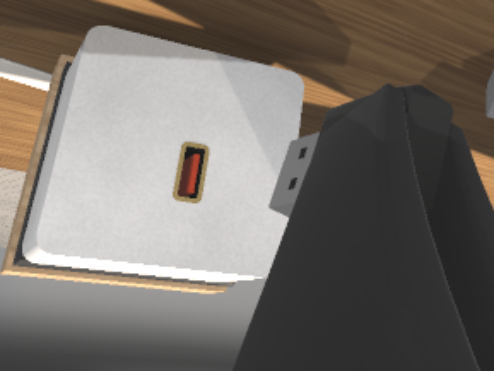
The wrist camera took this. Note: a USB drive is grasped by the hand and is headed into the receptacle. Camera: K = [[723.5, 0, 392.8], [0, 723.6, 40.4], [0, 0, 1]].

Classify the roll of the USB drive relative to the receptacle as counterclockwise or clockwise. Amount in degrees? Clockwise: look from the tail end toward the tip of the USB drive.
Clockwise, 13°

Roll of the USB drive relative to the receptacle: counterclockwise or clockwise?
Clockwise

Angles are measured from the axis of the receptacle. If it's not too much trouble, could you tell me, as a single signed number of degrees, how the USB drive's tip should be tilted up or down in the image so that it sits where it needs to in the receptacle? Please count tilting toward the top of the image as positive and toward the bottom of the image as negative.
-5°

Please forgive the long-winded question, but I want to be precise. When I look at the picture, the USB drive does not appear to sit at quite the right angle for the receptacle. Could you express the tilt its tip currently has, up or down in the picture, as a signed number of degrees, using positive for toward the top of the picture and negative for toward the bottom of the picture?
+5°

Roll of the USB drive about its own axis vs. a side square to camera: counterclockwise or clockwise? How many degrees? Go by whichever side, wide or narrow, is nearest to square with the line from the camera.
Clockwise, 35°

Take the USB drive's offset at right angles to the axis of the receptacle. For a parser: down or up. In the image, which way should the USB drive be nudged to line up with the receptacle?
up

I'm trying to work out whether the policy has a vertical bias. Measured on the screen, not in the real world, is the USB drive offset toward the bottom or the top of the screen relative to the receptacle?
Bottom

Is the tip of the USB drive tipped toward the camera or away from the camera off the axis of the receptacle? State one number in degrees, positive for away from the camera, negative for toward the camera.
-8

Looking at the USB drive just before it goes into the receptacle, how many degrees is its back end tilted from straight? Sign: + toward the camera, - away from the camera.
-8°

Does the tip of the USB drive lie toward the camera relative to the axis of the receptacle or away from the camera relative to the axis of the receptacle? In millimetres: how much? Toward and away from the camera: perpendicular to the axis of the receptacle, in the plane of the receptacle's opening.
Toward, 6.7 mm

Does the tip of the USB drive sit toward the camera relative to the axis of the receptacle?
Yes
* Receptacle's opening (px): (191, 172)
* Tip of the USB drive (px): (290, 178)
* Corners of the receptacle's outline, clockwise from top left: (186, 145), (205, 149), (197, 199), (177, 195)
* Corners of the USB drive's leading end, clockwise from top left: (290, 140), (311, 151), (290, 218), (267, 207)
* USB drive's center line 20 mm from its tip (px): (363, 160)
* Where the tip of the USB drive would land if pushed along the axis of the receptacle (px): (182, 219)
